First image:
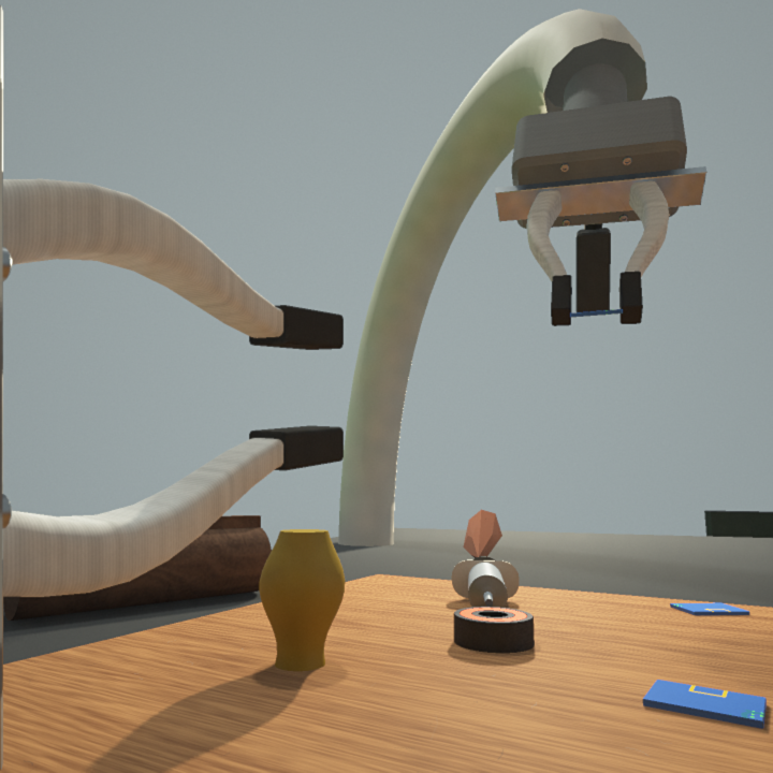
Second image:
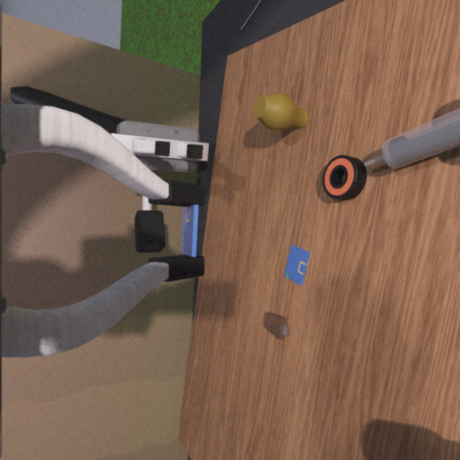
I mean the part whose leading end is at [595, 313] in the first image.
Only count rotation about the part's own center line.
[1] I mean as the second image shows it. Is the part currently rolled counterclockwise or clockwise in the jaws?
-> Clockwise
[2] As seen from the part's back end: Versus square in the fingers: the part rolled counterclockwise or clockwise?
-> Clockwise
